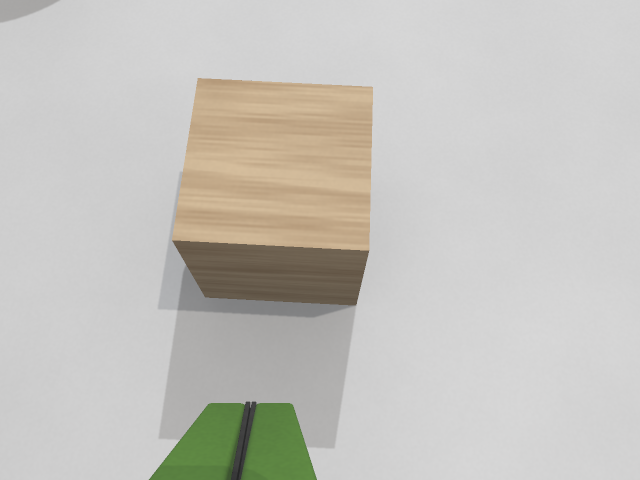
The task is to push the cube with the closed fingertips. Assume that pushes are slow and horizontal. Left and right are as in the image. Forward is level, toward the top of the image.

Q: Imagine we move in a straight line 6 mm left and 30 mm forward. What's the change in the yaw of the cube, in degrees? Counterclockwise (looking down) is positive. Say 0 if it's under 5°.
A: -7

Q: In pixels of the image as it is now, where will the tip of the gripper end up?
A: (225, 243)

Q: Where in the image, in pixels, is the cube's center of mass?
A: (282, 200)

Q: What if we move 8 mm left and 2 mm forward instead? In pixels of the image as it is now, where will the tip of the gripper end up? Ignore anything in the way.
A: (205, 402)

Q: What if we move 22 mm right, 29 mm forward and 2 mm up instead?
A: (381, 245)

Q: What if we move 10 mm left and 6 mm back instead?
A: (186, 452)
